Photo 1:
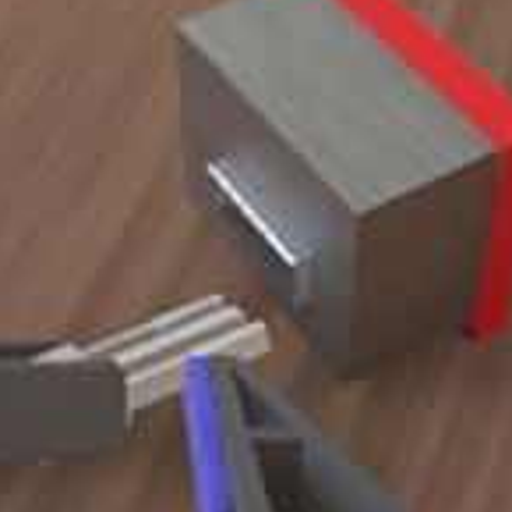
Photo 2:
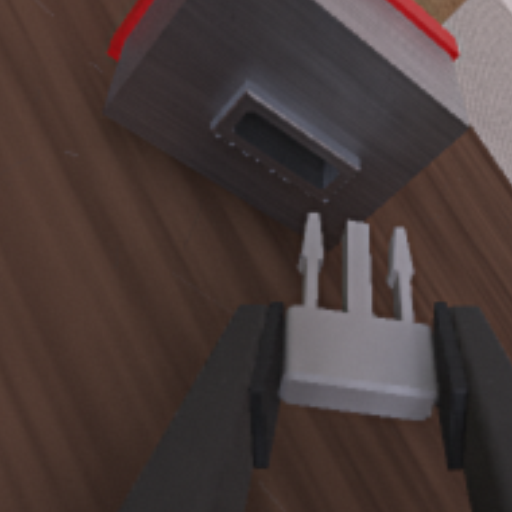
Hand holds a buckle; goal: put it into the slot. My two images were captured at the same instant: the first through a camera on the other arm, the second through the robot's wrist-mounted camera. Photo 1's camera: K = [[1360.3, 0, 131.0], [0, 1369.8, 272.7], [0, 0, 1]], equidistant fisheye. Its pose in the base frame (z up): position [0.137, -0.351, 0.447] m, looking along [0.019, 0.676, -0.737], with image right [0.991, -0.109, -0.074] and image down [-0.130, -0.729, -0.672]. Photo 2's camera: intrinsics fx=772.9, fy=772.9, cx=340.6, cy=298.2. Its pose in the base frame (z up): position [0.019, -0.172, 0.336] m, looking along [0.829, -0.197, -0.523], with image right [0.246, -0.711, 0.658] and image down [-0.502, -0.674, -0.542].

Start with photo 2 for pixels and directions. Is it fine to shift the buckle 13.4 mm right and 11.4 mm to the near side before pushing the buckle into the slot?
Not yet. That move goes the wrong way. Twist the buckle 28.7° clockwise, as seen from its rear end. Shift the buckle 13.4 mm left and 11.4 mm to the near side. Then push it straight in.
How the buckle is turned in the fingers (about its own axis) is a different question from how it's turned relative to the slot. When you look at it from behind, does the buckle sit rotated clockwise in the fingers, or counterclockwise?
clockwise
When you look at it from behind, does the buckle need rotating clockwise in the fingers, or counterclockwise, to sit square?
counterclockwise
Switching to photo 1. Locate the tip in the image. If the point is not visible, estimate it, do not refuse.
(243,321)
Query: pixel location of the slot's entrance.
(249,235)
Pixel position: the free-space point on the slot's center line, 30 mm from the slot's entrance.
(109,299)
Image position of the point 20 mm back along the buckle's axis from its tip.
(142,364)
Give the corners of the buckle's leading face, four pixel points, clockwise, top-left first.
(216,294), (264,324), (271,351), (223,318)
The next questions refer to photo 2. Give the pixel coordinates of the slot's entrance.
(287,151)
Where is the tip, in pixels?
(354,229)
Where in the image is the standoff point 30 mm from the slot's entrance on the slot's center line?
(285,248)
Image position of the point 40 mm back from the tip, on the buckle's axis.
(358,378)
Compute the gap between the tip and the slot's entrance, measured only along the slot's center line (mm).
12.1 mm
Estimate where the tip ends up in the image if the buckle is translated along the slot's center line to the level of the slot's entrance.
(352,193)
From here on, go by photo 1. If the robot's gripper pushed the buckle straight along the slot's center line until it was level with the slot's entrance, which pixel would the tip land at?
(300,294)
